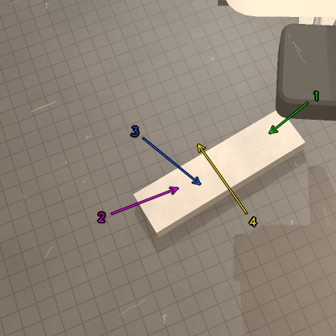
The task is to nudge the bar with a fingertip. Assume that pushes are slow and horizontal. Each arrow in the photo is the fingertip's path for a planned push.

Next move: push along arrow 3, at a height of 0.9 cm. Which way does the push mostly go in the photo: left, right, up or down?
right

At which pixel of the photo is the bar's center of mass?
(221, 171)

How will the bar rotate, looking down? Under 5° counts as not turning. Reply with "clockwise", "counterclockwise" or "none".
counterclockwise
